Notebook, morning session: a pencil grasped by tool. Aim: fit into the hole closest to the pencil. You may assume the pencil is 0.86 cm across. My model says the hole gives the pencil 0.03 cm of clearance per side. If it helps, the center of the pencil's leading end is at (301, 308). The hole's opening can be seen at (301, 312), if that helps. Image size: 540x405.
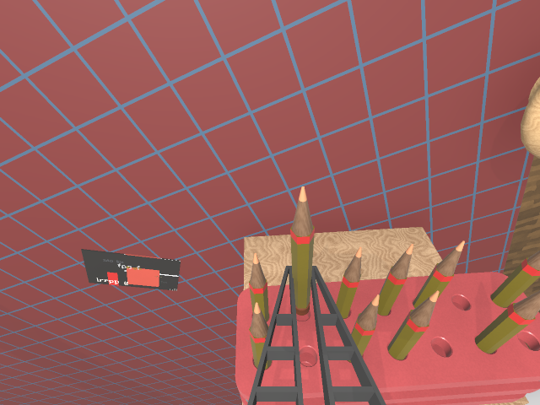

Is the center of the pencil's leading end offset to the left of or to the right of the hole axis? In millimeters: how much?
left, 0.4 mm
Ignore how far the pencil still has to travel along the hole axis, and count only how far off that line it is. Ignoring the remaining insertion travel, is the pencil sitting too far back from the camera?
Yes.
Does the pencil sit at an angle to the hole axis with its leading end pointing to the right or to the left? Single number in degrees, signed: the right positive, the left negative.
2
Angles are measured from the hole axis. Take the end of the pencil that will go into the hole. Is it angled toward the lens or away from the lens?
Away from the lens
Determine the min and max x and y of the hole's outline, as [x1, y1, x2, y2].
[293, 304, 310, 320]
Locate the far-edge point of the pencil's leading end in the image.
(302, 302)
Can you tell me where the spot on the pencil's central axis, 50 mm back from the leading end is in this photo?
(302, 260)
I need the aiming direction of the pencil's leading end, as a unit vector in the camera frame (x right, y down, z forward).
[0.08, 0.66, 0.75]
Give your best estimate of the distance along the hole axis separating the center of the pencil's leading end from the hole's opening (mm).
2.8 mm
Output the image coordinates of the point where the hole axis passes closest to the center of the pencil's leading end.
(301, 310)
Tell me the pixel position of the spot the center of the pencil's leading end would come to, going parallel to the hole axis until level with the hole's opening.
(301, 310)
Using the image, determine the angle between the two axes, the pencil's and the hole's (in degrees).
7°
